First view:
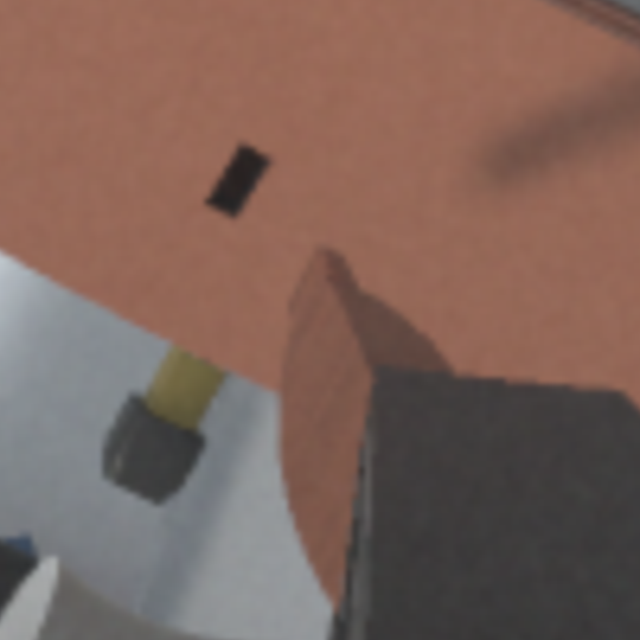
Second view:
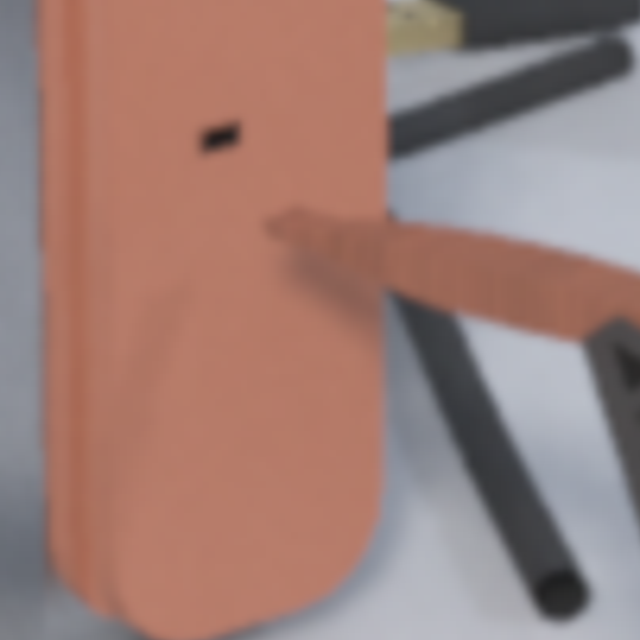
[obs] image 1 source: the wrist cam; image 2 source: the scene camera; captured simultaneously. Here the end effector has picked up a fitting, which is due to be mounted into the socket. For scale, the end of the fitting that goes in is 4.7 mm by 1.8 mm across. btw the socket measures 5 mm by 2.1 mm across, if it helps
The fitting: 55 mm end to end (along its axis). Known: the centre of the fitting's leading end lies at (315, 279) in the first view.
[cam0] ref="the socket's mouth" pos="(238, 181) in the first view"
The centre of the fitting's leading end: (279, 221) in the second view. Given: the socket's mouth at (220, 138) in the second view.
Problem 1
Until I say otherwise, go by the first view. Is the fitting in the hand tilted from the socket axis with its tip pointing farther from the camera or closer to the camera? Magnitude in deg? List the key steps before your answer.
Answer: Tip at (315, 279)
20 mm back along its center line: (348, 371)
If it were straight, that would be at (317, 423)
The difference has a component of 50.6 px closer to the camera
At about 15.94 px/mm, that's 50.6 / 15.94 = 3.2 mm
Its tail end leans asin(3.2 / 20) = 9° that way, so its tip points farther from the camera
Answer: 9° farther

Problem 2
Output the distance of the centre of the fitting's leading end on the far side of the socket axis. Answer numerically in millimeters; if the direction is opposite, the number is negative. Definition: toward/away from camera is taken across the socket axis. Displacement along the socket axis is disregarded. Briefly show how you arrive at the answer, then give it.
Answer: The first view: tip at (315, 279), socket at (238, 181)
The second view: tip at (279, 221), socket at (220, 138)
Let g be the gap along the axis, d the offset away from the first view's camera, and s the offset to the right in the first view
s ≈ 5.2 mm
In the first view it looks 5.9 mm out along the axis: 0.35 g + 0.93 d - 0.05 s = 5.9
In the second view it looks 8.1 mm out along the axis: 0.67 g - 0.45 d + 0.59 s = 8.1
Solving: g = 9.5 mm, d = 3.0 mm
Answer: 3.0

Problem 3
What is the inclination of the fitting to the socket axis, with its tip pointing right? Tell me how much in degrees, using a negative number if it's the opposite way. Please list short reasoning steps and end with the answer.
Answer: Tip at (315, 279)
20 mm back along its center line: (348, 371)
If it were straight, that would be at (317, 423)
The difference has a component of 28.8 px right
At about 19.2 px/mm, that's 28.8 / 19.2 = 1.5 mm
Its tail end leans asin(1.5 / 20) = 4° that way, so its tip points left
Answer: -4

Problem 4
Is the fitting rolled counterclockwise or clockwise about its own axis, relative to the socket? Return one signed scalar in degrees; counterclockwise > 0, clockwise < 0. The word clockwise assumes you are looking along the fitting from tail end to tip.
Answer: 3

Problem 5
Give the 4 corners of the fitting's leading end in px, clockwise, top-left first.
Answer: (317, 242), (343, 253), (312, 316), (286, 305)

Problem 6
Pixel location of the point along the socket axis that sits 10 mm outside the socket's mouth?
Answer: (232, 235)

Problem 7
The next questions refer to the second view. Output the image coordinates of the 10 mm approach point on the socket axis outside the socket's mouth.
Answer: (286, 162)

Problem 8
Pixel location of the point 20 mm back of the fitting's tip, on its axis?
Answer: (442, 263)

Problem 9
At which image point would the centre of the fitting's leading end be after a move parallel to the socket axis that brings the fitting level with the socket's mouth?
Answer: (217, 197)

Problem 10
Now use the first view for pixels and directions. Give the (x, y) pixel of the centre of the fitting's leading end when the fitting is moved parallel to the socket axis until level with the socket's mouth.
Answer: (314, 225)

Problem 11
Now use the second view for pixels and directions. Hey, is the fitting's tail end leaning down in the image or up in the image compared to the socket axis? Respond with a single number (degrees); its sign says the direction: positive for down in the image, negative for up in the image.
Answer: -5

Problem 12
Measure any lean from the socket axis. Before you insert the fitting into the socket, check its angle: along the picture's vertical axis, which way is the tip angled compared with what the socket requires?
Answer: Down
